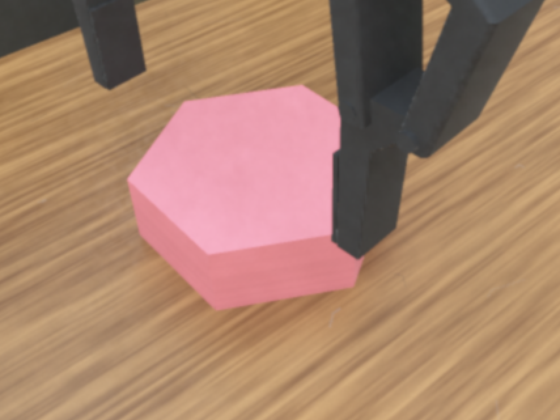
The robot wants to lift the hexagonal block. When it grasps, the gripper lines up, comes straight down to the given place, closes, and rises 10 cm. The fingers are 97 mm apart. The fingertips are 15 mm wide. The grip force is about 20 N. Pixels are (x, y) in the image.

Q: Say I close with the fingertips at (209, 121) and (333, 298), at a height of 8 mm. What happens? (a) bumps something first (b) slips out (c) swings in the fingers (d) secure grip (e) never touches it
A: d
